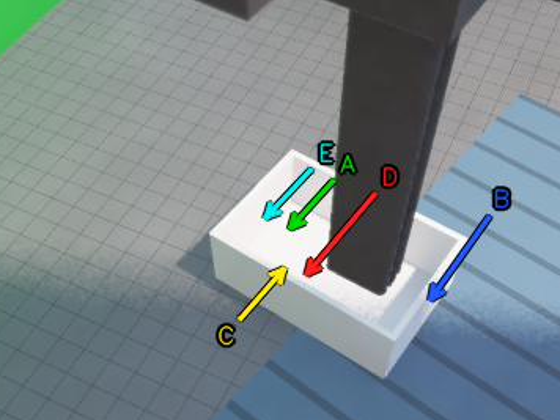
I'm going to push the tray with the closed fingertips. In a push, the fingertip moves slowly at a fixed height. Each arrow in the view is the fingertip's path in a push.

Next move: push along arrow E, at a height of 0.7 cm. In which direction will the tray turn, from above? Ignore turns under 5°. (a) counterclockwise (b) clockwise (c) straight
a
